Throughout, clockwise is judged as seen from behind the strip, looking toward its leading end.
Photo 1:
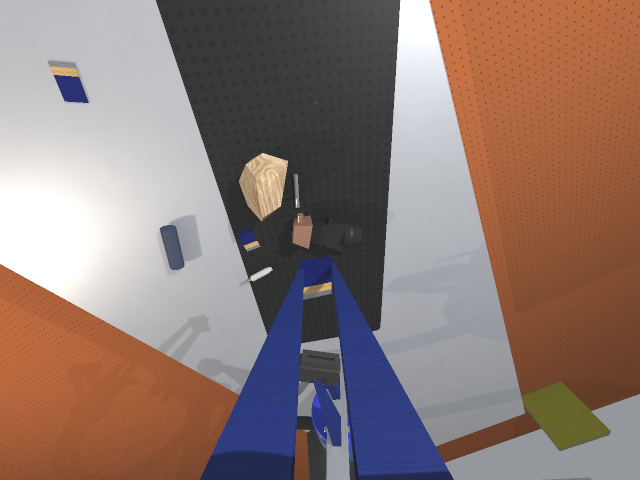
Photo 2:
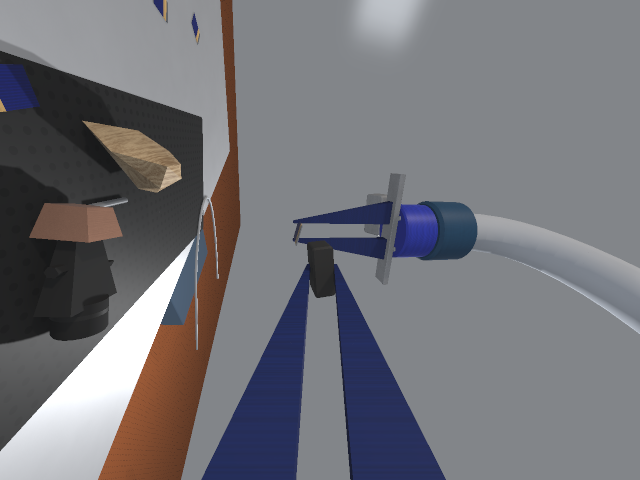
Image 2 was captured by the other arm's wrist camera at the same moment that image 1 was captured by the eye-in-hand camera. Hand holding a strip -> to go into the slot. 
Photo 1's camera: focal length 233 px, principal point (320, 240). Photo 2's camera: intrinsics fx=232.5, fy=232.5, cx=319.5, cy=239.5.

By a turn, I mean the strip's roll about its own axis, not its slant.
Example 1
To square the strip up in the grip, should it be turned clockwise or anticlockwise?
Clockwise

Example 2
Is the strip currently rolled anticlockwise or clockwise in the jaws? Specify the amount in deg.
Anticlockwise, 14 degrees
